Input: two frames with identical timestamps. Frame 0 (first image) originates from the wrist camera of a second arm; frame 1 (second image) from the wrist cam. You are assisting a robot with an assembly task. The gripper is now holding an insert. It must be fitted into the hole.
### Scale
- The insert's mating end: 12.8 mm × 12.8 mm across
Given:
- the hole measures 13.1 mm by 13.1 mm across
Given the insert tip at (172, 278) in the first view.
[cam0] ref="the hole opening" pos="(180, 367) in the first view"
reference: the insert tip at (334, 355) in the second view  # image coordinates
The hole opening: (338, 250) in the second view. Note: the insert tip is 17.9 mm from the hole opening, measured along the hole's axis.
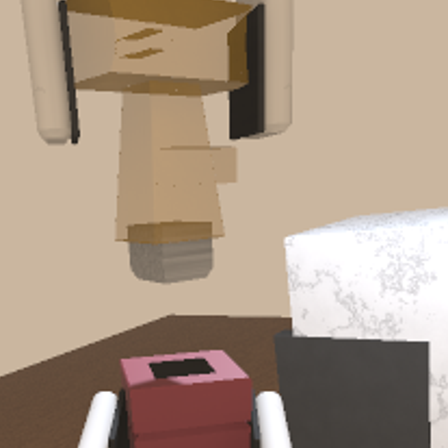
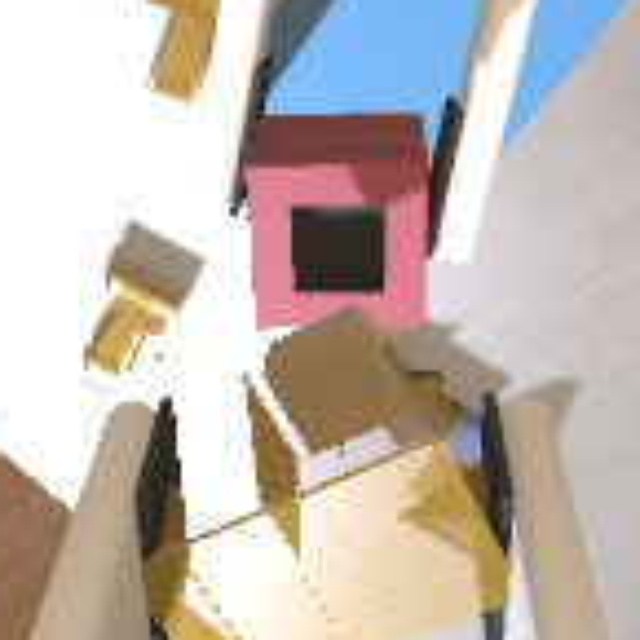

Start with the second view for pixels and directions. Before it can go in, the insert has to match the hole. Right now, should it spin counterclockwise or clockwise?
clockwise

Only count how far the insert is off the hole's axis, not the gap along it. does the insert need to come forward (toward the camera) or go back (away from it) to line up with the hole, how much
forward, 7 mm

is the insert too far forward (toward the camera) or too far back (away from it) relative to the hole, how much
too far back, 7 mm

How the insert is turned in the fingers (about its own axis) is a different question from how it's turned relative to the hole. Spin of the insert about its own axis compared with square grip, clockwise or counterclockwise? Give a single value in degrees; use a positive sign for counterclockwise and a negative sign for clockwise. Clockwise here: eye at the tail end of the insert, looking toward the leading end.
26

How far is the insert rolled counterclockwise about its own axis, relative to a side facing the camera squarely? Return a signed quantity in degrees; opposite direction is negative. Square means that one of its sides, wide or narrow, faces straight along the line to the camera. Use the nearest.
29

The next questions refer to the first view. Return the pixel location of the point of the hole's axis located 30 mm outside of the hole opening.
(172, 221)

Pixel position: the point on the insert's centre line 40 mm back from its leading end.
(159, 64)

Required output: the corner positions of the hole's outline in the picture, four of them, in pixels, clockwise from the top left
(147, 362), (204, 357), (217, 372), (155, 379)

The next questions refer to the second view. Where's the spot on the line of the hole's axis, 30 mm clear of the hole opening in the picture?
(335, 348)

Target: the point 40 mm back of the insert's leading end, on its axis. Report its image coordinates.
(327, 532)

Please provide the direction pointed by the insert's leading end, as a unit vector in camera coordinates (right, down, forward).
[0.00, -0.55, 0.83]

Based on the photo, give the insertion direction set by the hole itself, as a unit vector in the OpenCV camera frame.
[0.00, -0.56, 0.83]

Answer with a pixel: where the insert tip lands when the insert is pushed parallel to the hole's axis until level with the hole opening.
(336, 297)

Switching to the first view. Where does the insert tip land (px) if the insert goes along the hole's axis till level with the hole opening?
(177, 359)

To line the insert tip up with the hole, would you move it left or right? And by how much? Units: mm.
right, 1 mm
